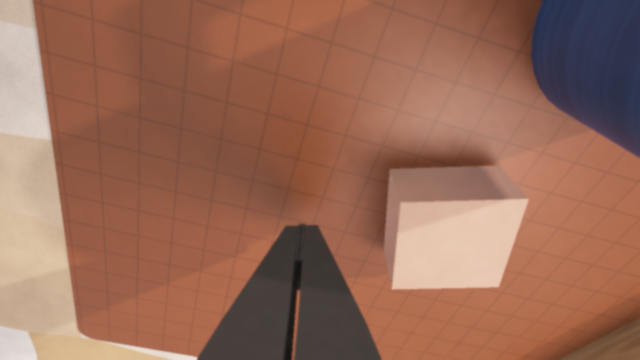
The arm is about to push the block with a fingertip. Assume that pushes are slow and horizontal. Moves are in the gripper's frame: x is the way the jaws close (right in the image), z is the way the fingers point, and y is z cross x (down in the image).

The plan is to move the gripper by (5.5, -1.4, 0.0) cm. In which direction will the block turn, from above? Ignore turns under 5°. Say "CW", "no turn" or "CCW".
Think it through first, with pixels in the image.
The push goes from (302, 238) to (446, 209).
In the image, it goes mostly right.
The center of mass is at (444, 228). Projected to the push's height, it's at (447, 234).
The push's line passes above the center of mass.
Pushing right, above the center of mass, turns it clockwise.
Answer: CW

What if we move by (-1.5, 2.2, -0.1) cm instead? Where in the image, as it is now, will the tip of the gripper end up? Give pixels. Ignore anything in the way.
(269, 278)
